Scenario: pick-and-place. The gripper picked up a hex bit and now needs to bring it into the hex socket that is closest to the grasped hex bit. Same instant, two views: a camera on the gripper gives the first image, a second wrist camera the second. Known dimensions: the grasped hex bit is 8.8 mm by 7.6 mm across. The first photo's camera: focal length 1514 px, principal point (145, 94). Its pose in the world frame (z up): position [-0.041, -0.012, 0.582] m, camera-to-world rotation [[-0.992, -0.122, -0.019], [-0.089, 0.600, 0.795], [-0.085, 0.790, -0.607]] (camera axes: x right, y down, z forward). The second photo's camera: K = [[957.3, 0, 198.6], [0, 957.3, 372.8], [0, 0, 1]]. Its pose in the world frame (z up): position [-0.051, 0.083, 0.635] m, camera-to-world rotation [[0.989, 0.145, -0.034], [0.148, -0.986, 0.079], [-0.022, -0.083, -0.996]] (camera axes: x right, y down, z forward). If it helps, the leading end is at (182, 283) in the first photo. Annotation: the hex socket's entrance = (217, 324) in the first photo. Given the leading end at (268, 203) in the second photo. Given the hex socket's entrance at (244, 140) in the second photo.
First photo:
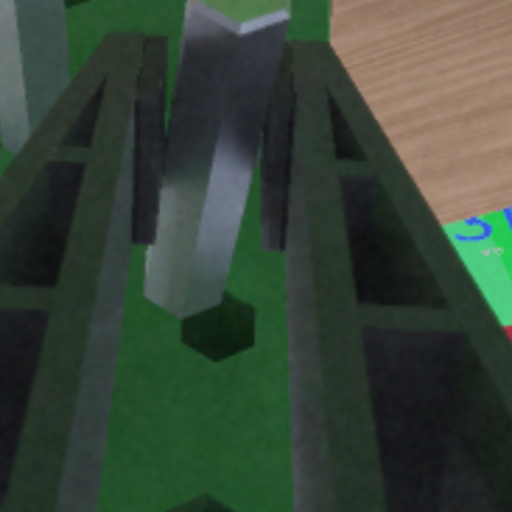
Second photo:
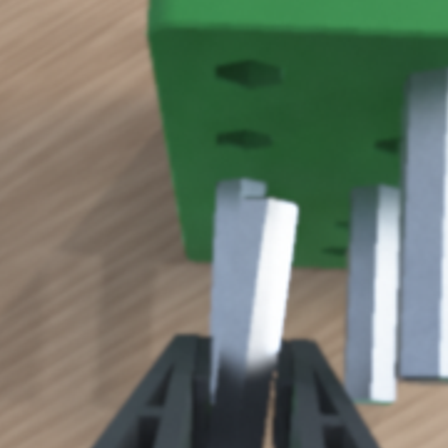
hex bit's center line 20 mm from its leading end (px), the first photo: (205, 169)
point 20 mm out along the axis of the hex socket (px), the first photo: (224, 220)
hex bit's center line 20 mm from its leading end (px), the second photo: (248, 347)
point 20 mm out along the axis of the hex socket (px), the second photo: (237, 283)
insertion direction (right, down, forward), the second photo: [0.05, -1.00, 0.08]
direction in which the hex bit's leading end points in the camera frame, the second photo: [0.14, -0.99, 0.08]
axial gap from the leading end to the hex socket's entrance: 9 mm
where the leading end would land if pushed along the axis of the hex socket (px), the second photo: (271, 140)
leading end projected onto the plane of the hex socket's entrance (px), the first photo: (181, 326)

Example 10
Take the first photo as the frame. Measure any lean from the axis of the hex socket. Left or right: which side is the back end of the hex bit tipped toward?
Right

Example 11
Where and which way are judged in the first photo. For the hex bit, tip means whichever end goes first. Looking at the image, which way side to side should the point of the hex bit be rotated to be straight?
Right

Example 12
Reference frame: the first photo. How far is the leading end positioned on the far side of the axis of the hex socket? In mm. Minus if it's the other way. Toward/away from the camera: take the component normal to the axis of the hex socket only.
0

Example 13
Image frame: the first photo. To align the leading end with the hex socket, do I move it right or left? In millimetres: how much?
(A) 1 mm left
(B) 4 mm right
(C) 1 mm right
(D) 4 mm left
B

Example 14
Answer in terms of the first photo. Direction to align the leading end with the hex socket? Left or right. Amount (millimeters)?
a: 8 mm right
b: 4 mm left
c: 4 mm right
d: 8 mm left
c

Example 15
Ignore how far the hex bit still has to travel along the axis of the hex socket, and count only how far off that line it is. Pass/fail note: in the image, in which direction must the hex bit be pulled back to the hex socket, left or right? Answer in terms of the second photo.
Left

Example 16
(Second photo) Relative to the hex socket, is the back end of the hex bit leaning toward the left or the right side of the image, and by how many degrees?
Toward the left side, 5 degrees
